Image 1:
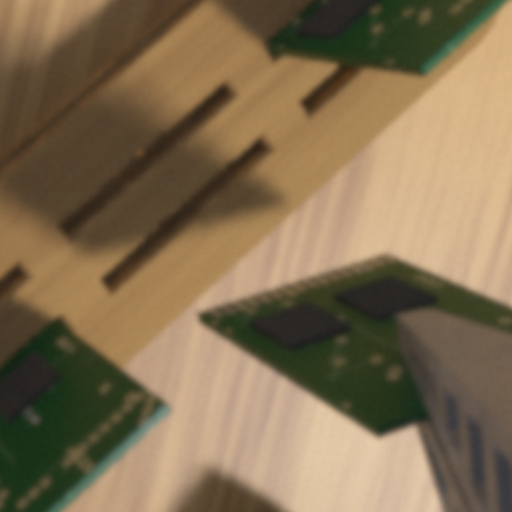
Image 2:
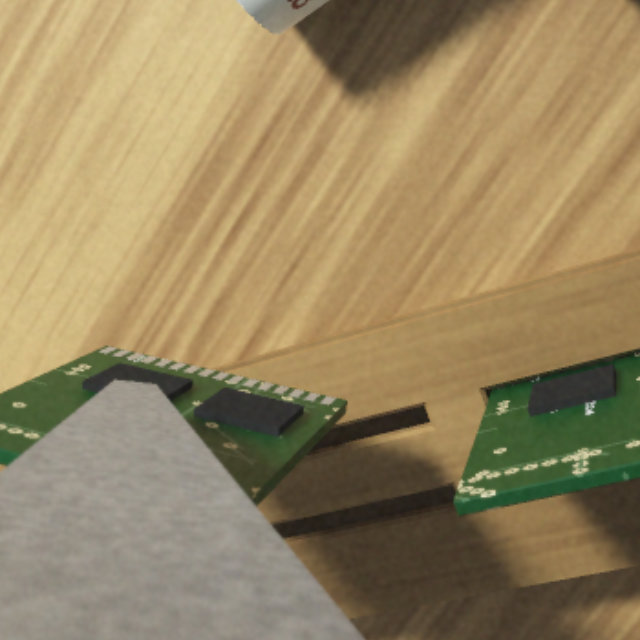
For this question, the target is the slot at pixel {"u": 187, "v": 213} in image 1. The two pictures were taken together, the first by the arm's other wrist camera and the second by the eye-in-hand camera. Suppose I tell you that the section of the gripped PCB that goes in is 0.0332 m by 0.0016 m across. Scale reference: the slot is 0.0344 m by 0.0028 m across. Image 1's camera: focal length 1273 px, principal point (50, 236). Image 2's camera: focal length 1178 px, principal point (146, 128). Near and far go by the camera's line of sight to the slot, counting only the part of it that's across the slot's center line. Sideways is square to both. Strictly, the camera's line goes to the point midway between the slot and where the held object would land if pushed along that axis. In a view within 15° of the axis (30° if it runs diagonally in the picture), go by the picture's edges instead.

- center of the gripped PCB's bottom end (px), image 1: (293, 286)
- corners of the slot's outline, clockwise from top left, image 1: (100, 279), (262, 135), (271, 148), (110, 292)
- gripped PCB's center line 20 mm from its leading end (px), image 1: (373, 327)
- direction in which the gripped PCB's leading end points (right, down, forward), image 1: [-0.37, -0.25, 0.90]
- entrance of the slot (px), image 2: (308, 445)
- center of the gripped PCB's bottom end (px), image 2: (221, 377)
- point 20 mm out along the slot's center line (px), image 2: (269, 498)
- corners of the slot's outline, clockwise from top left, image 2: (195, 463), (423, 406), (431, 426), (201, 482)
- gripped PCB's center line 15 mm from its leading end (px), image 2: (180, 404)
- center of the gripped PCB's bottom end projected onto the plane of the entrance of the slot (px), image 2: (251, 352)
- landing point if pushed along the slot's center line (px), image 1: (250, 266)
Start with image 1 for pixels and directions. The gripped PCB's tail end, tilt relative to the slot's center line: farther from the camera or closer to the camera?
farther
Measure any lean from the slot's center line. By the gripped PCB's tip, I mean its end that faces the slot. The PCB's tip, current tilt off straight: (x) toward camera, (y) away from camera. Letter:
x
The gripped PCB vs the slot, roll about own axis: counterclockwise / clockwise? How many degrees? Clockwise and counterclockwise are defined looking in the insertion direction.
clockwise, 27°
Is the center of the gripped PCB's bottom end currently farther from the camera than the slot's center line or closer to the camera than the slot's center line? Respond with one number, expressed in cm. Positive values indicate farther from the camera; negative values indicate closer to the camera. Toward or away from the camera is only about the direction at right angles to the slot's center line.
1.45
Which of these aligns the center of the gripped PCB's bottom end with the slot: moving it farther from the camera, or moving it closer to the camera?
closer
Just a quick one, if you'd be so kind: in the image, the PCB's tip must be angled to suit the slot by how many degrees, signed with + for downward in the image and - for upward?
+2°
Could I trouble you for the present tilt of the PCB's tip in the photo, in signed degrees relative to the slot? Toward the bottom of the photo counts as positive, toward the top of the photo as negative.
-2°
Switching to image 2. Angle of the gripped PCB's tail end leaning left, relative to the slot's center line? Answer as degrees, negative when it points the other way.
1
